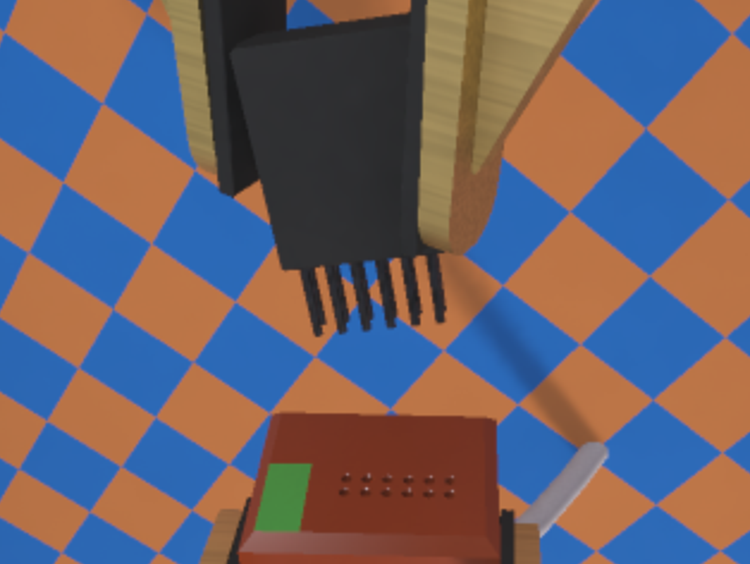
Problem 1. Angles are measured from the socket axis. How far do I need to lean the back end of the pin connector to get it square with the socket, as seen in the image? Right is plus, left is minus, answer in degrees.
8°
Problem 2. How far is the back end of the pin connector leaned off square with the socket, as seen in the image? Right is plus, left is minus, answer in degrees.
-8°
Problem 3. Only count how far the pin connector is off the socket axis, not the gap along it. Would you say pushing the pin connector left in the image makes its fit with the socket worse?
Yes
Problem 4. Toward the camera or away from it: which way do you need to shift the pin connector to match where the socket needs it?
Away
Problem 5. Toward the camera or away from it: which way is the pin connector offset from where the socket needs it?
Toward
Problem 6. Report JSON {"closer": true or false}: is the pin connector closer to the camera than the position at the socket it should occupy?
{"closer": true}
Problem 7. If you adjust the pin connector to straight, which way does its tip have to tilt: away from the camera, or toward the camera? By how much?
Away from the camera, 6 degrees
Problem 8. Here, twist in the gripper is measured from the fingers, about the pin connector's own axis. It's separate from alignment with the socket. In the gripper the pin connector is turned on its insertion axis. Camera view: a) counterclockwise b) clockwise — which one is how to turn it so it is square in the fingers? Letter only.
b
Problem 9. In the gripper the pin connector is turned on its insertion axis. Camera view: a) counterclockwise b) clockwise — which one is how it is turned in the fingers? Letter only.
a
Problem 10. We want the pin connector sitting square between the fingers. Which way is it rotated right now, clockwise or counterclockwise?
Right now it's rotated counterclockwise, by 25°.
